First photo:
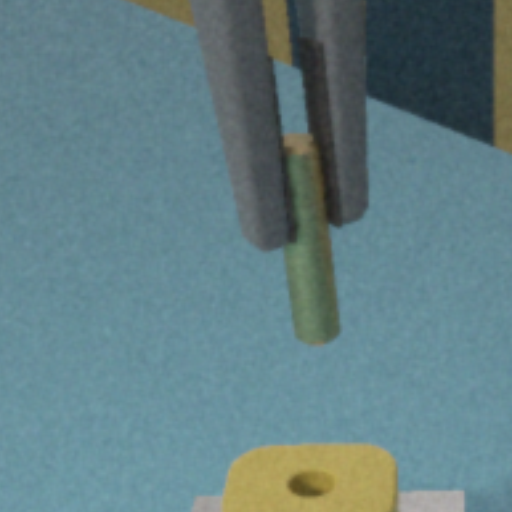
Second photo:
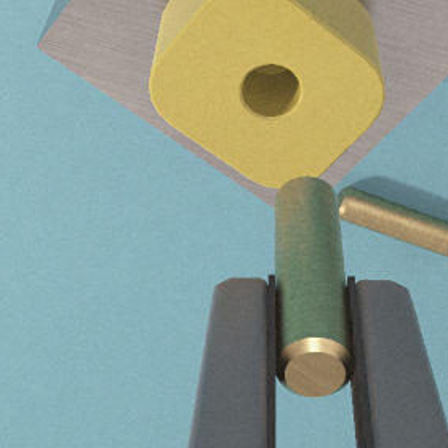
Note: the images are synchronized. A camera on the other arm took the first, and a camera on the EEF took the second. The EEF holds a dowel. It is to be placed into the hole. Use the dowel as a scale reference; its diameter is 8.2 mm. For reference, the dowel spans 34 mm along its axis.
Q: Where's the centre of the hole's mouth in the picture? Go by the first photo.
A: (312, 482)

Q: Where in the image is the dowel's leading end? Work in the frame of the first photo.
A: (318, 337)

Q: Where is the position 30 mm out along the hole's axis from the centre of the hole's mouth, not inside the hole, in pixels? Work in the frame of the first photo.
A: (295, 338)

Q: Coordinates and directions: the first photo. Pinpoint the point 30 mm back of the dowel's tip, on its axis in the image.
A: (296, 164)

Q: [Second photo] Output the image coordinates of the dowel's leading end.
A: (305, 199)

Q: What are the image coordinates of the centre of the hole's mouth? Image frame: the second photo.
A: (271, 92)

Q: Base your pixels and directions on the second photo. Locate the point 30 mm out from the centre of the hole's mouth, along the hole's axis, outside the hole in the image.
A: (271, 203)

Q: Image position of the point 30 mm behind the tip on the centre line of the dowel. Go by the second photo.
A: (313, 350)

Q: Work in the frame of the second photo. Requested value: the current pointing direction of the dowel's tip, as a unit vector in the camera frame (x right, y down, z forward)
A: [0.03, -0.57, 0.82]

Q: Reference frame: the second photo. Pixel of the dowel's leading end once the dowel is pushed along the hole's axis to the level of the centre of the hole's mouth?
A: (300, 93)

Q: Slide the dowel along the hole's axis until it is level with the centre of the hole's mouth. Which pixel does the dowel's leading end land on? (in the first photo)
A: (332, 473)

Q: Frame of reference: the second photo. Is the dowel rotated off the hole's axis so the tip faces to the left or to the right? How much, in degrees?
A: 0°

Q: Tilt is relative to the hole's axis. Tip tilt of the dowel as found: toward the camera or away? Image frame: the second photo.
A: As found, the tip is tilted 2° away from the camera.

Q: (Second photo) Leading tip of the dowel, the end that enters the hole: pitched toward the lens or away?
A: Away
